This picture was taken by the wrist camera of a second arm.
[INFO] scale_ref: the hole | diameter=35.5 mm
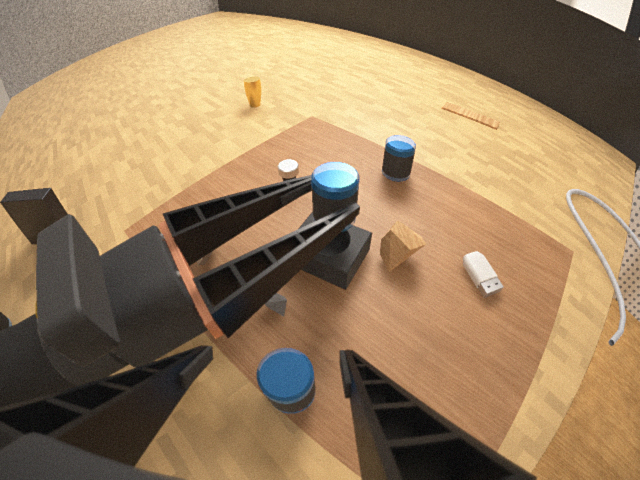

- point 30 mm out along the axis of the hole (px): [329, 211]
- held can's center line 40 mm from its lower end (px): [335, 177]
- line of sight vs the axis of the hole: 41°
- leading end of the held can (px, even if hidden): [334, 218]
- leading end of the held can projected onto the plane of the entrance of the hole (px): [333, 235]
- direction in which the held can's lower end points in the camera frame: [0.01, 0.65, 0.76]

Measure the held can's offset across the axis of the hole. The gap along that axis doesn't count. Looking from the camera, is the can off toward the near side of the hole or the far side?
Far side

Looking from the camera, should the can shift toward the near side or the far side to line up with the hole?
Near side
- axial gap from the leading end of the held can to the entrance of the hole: 19.8 mm
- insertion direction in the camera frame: [0.01, 0.65, 0.76]
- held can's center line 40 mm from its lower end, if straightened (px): [335, 177]
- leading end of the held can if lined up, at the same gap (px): [329, 221]
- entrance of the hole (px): [328, 238]
